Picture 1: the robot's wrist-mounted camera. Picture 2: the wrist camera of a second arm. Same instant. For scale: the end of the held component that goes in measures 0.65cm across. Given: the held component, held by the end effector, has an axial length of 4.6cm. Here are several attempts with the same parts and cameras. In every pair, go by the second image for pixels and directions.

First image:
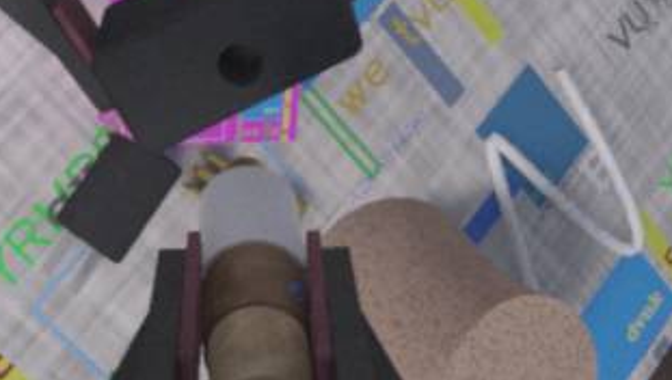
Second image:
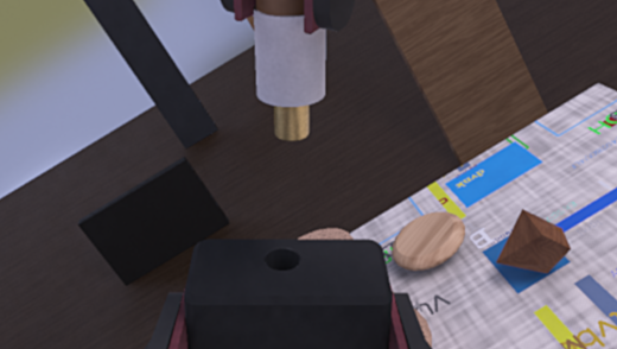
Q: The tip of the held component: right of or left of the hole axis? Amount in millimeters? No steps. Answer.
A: right, 1.8 mm
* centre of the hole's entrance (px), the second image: (282,258)

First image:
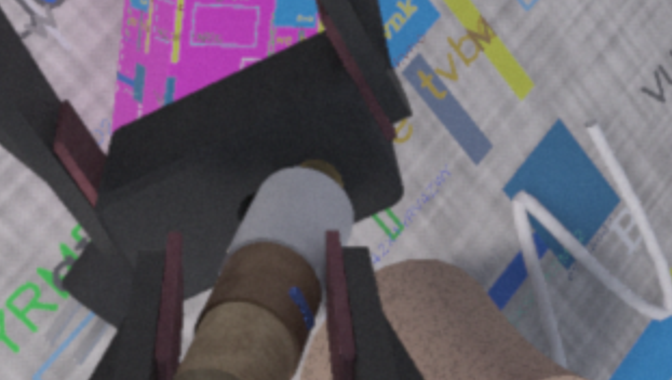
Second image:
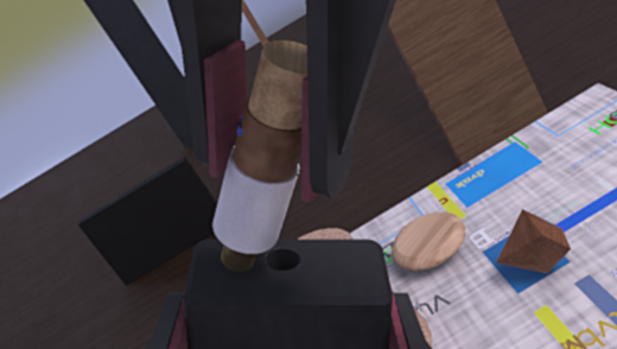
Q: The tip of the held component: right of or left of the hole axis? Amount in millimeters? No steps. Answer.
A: left, 8.9 mm
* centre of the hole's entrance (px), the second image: (282,258)

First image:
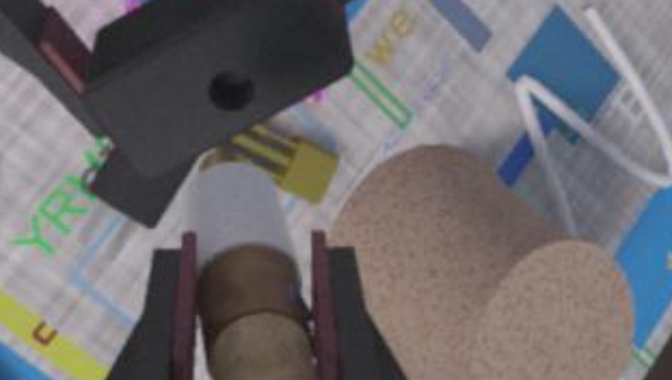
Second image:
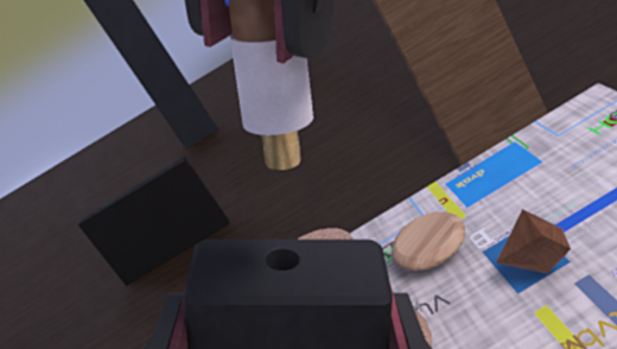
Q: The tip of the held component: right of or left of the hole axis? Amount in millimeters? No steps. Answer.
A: right, 0.2 mm
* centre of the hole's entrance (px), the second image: (282,258)

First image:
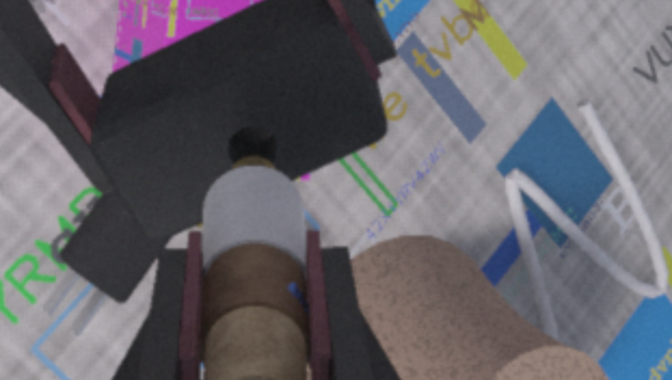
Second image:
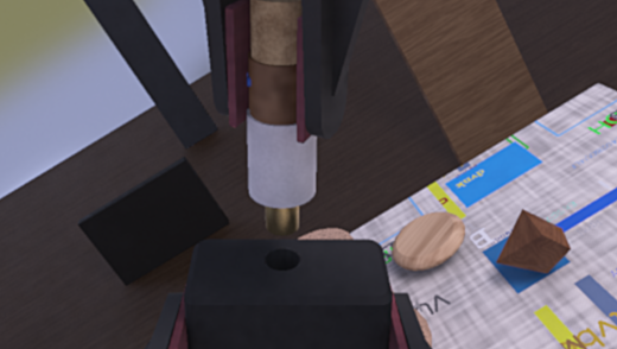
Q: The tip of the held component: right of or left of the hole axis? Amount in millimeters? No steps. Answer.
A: 0.0 mm
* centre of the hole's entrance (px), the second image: (282,258)

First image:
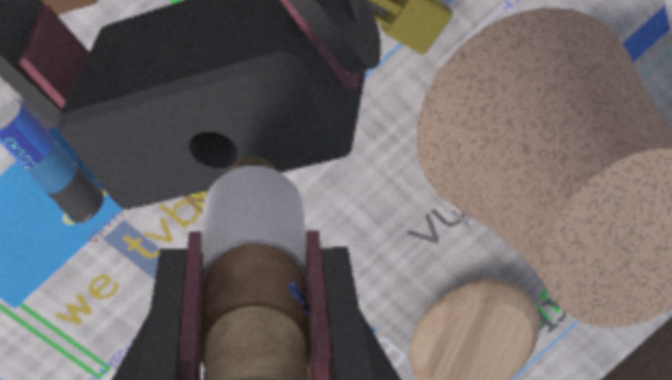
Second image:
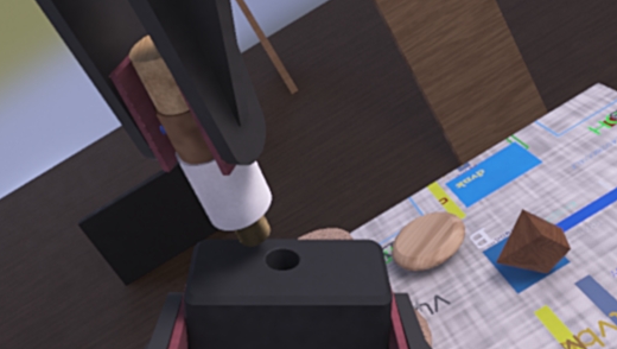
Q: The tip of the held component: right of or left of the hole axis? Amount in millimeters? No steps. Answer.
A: left, 5.4 mm
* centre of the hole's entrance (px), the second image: (282,258)

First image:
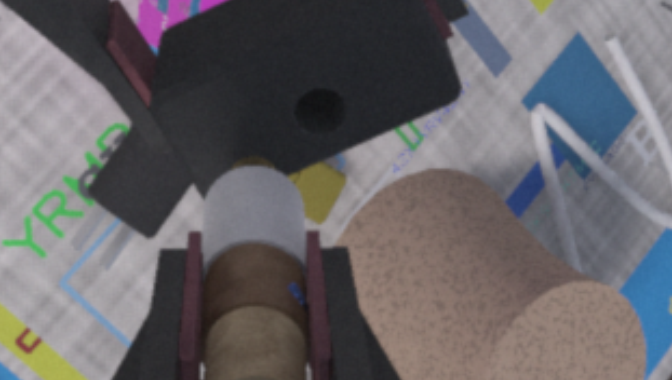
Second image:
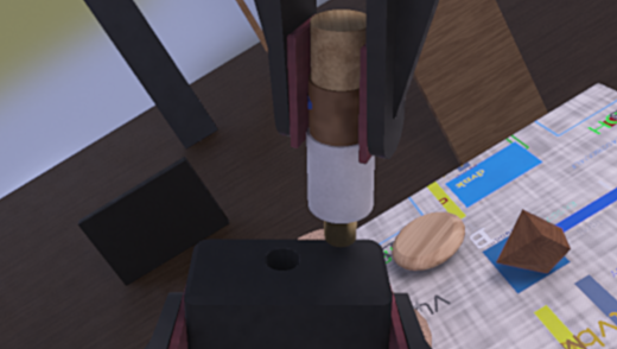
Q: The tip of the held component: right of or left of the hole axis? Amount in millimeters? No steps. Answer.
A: right, 11.4 mm
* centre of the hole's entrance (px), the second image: (282,258)
